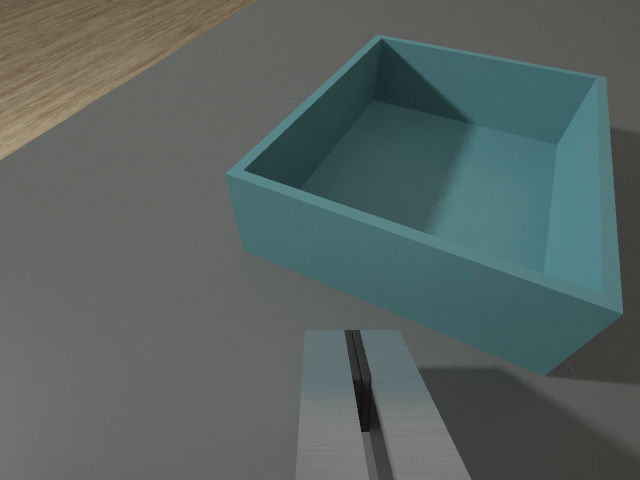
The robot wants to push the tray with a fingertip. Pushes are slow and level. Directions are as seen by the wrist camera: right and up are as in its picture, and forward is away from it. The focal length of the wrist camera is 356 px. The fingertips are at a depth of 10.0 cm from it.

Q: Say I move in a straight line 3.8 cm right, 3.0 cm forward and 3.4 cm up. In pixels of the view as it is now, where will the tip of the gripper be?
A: (447, 234)

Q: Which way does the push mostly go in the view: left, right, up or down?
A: up

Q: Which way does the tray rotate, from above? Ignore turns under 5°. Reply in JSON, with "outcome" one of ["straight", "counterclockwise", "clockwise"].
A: {"outcome": "counterclockwise"}
